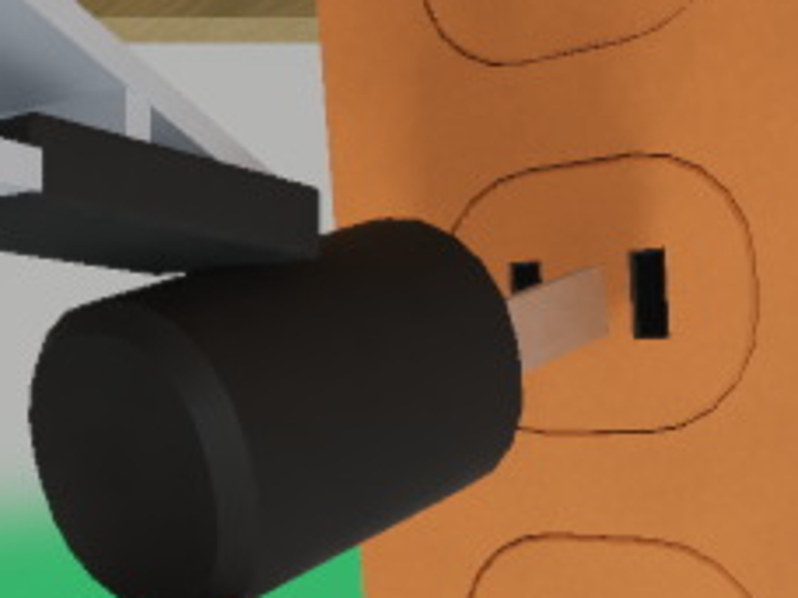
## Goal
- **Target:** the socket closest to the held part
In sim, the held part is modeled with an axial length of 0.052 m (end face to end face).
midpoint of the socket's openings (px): (585, 299)
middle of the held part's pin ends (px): (539, 303)
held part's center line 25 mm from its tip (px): (370, 371)
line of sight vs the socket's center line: 27 deg
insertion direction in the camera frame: [0.68, -0.14, 0.72]
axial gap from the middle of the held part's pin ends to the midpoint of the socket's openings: 6.2 mm
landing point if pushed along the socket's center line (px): (571, 299)
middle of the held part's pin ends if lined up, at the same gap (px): (554, 302)

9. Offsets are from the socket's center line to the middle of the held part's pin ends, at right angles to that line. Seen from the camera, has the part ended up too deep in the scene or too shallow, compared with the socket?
Too deep

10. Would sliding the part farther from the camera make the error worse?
Yes

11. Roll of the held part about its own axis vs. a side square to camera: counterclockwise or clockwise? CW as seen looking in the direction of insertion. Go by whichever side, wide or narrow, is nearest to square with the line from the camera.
clockwise

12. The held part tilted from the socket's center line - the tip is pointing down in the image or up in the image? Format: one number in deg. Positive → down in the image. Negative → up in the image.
-9

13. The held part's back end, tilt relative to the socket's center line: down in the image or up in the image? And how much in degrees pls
9 deg down

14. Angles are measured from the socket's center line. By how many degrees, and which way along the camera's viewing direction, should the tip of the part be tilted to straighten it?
5° away from the camera

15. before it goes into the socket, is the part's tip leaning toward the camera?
yes

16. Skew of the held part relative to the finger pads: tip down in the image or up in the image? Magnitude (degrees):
17 deg up
